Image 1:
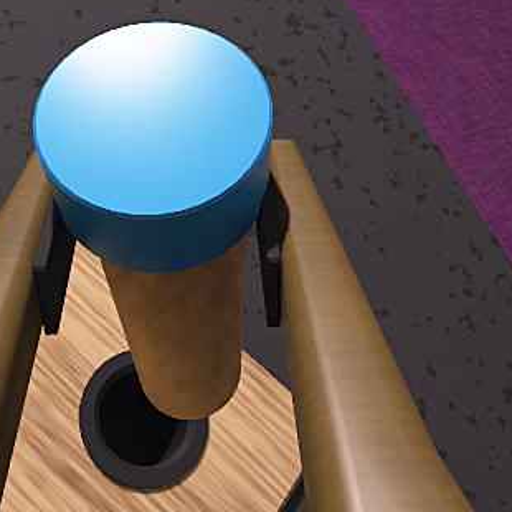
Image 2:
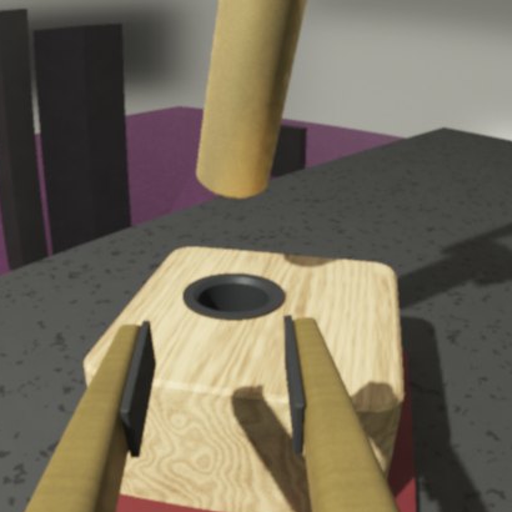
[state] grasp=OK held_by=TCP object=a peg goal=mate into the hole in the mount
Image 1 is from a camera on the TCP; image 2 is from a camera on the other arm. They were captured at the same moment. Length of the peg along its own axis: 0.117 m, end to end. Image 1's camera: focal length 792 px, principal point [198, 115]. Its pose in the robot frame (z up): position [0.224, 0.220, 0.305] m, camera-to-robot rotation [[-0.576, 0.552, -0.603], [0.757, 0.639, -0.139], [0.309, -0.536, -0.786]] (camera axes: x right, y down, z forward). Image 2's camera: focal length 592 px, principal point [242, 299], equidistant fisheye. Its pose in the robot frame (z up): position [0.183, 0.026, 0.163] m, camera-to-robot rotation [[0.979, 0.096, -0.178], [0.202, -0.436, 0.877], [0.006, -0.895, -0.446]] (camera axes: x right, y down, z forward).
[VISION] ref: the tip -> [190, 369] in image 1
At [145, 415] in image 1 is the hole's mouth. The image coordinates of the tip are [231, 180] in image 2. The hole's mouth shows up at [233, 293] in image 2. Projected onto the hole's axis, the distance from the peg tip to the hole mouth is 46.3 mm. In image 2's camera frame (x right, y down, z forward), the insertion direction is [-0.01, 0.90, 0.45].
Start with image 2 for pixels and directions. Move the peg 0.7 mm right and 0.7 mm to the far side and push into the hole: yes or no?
No. Swing the peg's back end 7.9° left and 18.6° to the far side, pivoting on its tip. Then make that move, and slide it straight in.
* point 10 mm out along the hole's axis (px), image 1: [154, 407]
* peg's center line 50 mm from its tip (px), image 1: [179, 295]
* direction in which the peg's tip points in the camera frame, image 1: [0.04, 0.57, 0.82]
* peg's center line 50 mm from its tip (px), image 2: [253, 54]
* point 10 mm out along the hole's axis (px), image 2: [233, 270]
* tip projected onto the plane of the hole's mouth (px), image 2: [231, 294]
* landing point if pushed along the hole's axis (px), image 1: [144, 412]
